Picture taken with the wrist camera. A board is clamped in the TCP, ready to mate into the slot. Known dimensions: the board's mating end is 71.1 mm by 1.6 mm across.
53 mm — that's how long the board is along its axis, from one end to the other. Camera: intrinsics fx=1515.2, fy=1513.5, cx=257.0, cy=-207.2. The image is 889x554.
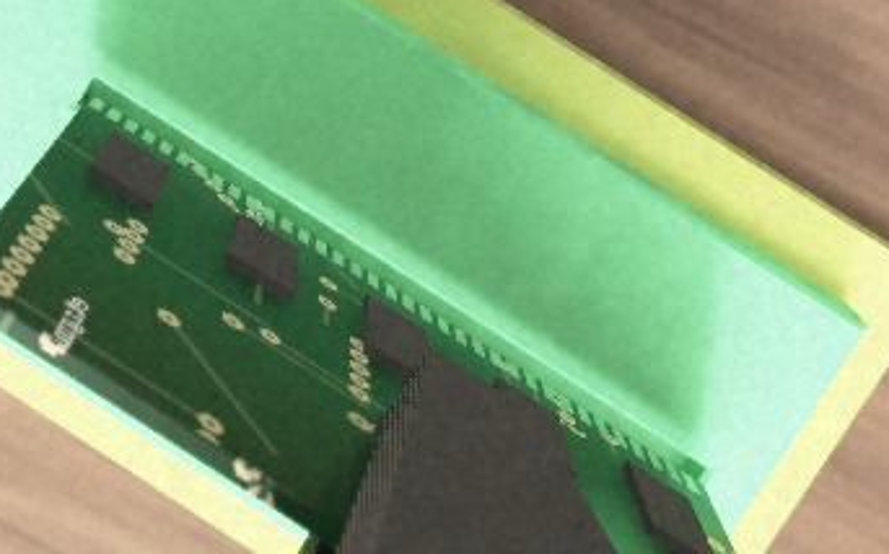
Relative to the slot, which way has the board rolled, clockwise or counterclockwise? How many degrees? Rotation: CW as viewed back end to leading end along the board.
0 deg
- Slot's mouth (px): (388, 285)
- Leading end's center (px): (390, 293)
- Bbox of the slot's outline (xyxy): [75, 77, 708, 498]
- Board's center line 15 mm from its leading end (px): (393, 352)
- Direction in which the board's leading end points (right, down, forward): [0.07, -0.02, 1.00]
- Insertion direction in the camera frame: [0.07, -0.02, 1.00]
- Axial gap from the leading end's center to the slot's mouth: 2.7 mm
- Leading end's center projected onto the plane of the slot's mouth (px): (389, 283)
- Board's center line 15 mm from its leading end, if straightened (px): (393, 352)
